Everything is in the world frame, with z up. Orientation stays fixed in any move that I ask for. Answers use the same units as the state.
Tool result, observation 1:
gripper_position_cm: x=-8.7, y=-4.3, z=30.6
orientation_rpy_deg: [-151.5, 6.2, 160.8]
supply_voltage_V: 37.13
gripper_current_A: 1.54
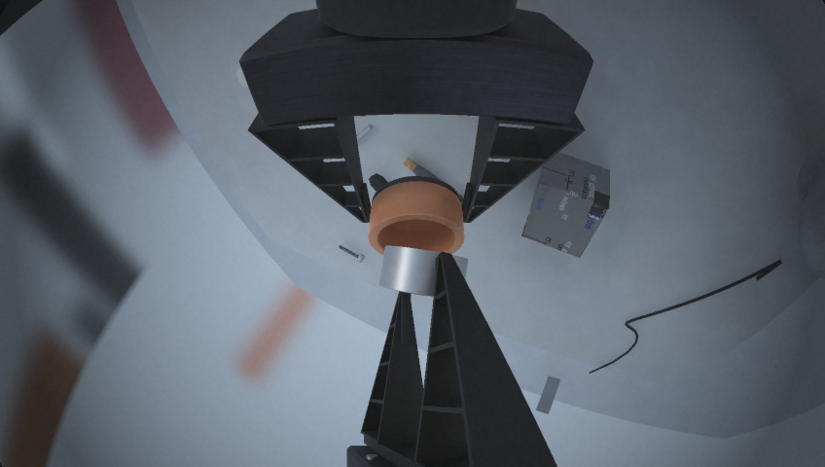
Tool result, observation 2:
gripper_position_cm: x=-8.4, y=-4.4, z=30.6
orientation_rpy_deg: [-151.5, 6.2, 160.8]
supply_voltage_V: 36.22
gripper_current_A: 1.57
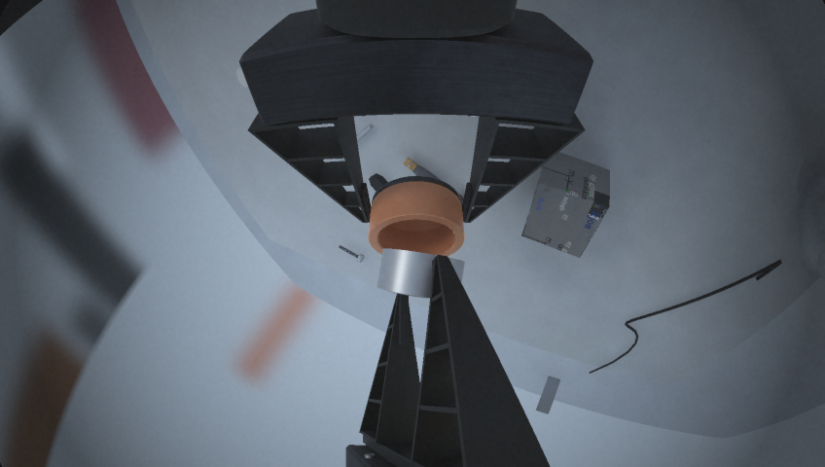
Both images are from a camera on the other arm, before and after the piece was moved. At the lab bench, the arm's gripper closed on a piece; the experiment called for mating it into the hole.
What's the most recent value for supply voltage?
36.22 V
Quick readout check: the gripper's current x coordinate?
-8.4
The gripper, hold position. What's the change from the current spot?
x=0.0, y=0.0, z=0.0
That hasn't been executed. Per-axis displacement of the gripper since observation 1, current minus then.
x=0.3, y=-0.1, z=0.0
